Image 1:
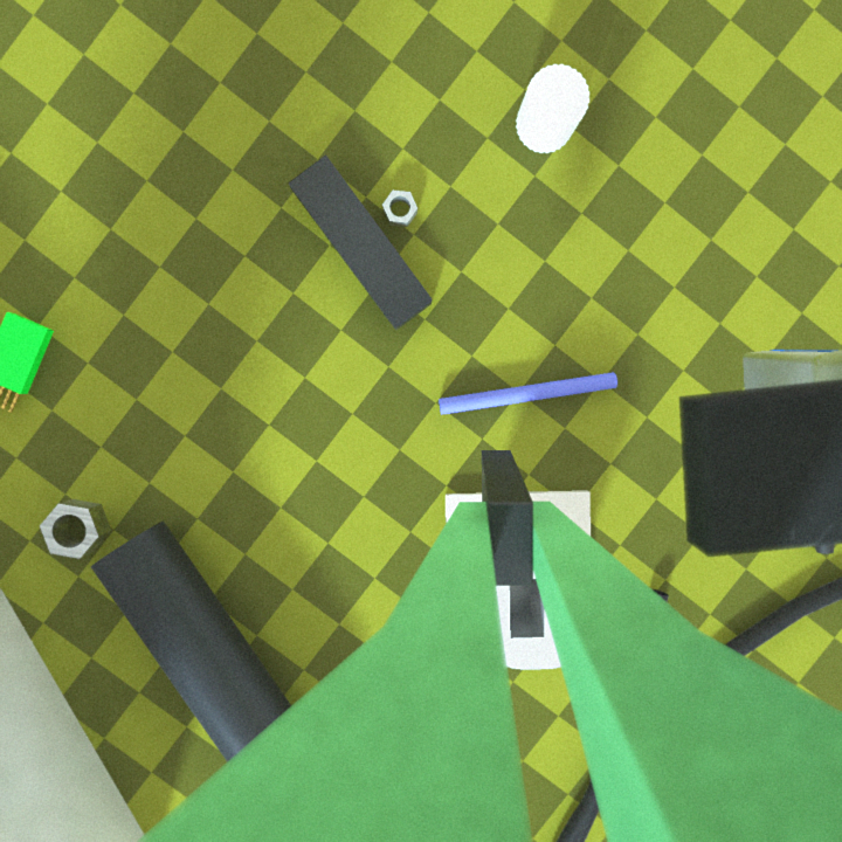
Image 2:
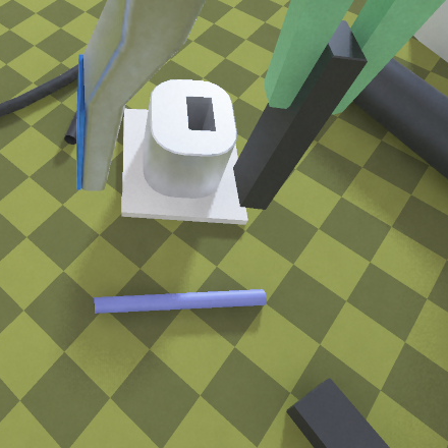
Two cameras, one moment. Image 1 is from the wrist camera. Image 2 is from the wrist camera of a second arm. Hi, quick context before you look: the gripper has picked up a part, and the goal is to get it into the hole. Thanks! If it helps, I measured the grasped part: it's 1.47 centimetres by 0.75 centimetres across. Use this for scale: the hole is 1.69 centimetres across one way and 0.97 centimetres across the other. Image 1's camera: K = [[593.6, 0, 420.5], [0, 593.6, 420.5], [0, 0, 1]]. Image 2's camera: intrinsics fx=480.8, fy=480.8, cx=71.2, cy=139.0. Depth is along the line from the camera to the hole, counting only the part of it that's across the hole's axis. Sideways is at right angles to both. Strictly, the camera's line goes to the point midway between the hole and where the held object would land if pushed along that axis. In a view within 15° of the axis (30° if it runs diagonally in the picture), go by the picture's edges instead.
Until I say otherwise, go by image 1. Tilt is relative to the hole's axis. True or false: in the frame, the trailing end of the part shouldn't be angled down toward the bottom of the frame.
True

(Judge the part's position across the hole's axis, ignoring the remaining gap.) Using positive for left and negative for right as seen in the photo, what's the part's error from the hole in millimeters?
+10.3 mm

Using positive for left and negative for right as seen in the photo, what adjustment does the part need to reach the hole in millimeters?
-10.3 mm

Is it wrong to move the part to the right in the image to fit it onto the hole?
No

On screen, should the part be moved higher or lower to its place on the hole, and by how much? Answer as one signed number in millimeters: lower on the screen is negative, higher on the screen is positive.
-38.3 mm

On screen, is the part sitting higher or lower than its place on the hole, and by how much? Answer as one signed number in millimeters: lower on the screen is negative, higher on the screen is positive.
+38.3 mm

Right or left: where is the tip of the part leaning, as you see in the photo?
right

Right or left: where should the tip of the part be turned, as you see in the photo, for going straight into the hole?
left
